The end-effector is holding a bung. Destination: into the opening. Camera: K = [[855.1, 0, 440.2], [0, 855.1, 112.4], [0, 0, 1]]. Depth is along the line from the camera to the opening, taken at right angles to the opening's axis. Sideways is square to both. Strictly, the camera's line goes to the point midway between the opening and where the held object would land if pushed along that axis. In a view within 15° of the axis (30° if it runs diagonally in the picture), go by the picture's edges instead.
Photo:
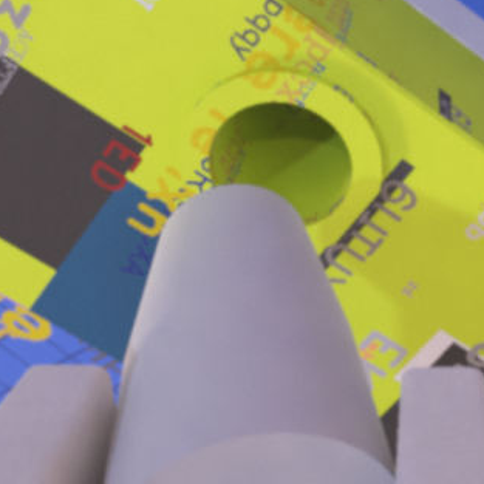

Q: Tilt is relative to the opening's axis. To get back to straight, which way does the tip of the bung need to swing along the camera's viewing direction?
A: Toward the camera

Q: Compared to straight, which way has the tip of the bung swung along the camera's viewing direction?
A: Away from the camera

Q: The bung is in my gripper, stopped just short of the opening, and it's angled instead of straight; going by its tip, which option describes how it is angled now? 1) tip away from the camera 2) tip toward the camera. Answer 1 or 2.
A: 1

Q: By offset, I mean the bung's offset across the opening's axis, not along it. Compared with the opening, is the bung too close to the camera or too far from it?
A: Too close

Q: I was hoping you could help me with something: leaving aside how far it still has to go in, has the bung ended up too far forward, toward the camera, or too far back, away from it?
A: forward

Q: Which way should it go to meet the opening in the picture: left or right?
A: Right

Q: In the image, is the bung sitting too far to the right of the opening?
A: No

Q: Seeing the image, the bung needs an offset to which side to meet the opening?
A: The right

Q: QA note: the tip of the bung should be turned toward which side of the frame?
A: Right

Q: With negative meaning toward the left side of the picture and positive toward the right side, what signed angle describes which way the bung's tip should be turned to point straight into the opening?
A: +13°

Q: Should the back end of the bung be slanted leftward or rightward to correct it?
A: It should be slanted leftward.
